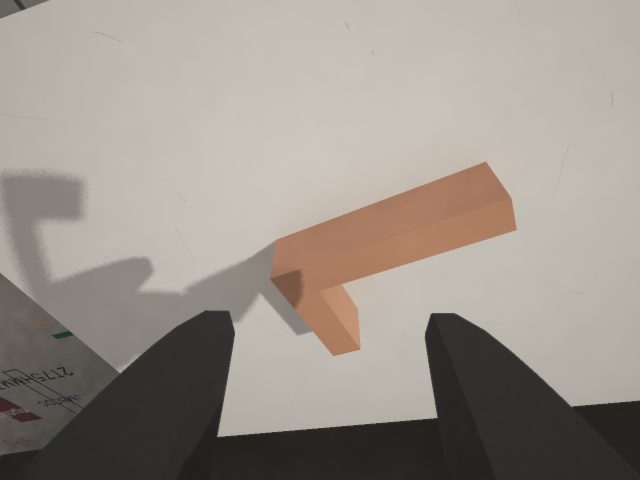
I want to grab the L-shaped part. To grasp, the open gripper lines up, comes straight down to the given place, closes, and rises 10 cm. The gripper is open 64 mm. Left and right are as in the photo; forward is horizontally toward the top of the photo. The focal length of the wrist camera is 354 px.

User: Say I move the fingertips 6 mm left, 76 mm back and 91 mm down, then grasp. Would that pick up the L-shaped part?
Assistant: Yes

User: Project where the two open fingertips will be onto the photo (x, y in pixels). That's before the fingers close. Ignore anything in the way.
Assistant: (270, 279) and (367, 280)

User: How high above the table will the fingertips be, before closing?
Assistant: 6 mm
